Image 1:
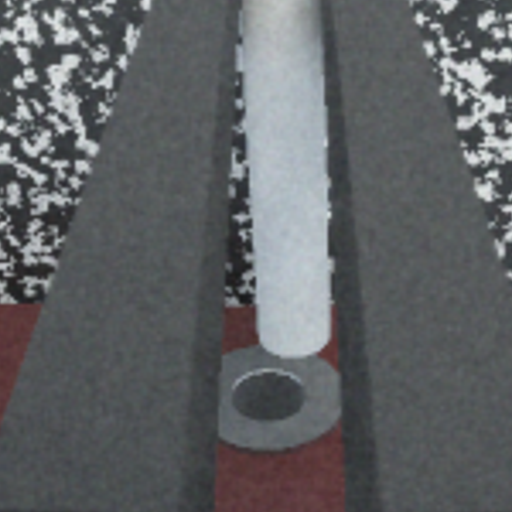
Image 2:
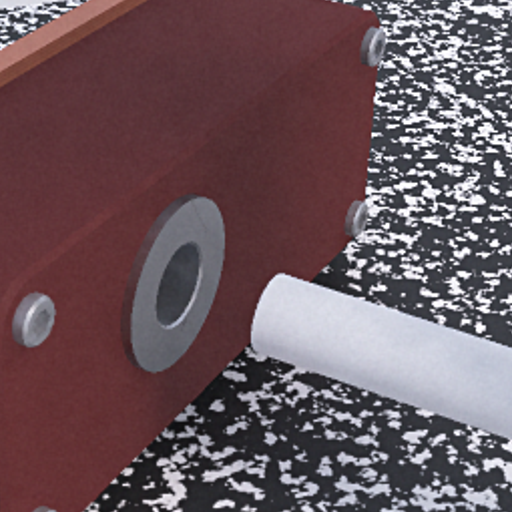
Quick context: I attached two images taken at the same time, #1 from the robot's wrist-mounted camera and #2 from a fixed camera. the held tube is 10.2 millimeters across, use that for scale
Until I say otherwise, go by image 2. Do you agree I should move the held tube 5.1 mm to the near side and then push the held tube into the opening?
Not yet. That move goes the wrong way. Shift the held tube 5.1 mm to the far side. Then guide it straight in.
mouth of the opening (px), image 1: [268, 394]
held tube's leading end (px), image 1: [294, 334]
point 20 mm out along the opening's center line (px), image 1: [266, 293]
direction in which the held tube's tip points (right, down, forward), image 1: [0.04, 0.91, 0.41]
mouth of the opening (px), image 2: [179, 285]
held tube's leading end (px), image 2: [270, 313]
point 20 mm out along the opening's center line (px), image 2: [318, 331]
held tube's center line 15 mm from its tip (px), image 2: [382, 350]
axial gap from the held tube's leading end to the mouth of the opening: 15.0 mm
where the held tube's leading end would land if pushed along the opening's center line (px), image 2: [164, 277]
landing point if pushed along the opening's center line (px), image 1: [294, 409]

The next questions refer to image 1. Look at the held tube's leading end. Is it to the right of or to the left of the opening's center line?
right
